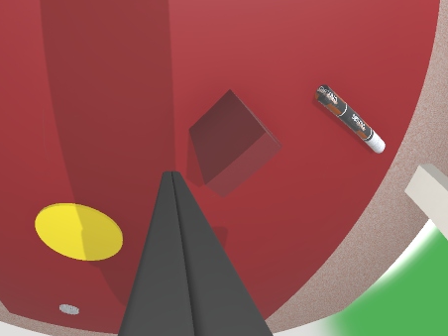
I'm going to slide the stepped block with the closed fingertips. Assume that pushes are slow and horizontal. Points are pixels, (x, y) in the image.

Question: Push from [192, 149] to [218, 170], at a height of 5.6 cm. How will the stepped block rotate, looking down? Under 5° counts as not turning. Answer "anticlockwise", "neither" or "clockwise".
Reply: anticlockwise
